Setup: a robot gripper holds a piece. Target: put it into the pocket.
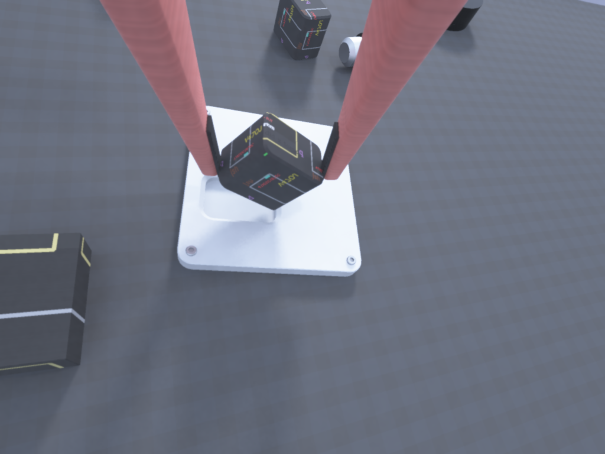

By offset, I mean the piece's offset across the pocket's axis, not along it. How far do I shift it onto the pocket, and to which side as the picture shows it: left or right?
1.6 mm to the left
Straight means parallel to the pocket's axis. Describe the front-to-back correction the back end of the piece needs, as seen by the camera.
Leaning toward the camera
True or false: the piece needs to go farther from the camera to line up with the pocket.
False
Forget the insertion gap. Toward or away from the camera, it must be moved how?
Toward the camera
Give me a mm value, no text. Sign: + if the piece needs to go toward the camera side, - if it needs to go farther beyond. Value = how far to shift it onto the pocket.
2.0
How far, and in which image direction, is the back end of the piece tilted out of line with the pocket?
30° to the right
